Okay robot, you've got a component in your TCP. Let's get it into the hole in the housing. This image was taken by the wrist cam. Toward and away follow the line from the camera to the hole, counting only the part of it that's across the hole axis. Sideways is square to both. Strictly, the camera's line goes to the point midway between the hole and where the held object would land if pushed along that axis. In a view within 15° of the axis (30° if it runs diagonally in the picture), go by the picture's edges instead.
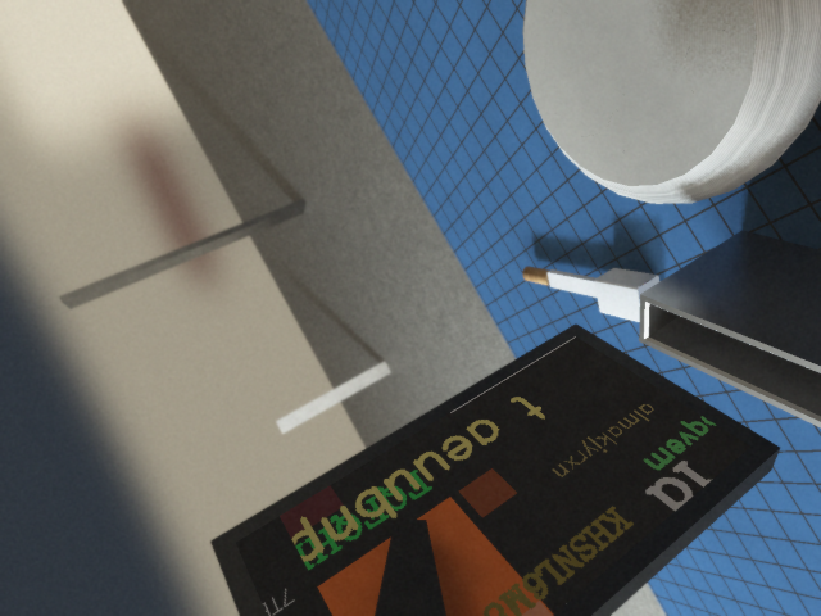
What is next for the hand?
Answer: Turn the component 5.8° anticlockwise, as seen from its back end. Shift the component 9.8 mm toward the bottom of the picture and 2.1 mm toward the viewer. Then slide it straight in.
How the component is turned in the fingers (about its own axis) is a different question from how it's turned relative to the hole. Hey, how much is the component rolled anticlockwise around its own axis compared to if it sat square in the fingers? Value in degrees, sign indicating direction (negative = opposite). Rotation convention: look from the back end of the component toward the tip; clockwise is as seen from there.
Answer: -5.8
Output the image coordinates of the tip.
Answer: (661, 387)
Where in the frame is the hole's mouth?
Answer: (749, 366)
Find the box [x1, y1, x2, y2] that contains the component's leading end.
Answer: [575, 323, 781, 470]
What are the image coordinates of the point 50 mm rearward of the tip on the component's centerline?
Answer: (531, 479)
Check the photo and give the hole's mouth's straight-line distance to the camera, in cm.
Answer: 19.3 cm
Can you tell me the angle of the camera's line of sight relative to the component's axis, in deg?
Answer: 51.2°
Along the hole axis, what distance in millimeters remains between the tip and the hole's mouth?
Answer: 26.9 mm
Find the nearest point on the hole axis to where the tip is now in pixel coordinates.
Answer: (690, 412)
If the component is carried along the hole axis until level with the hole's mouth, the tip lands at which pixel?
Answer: (719, 344)
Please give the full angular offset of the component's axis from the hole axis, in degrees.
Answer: 1.1°
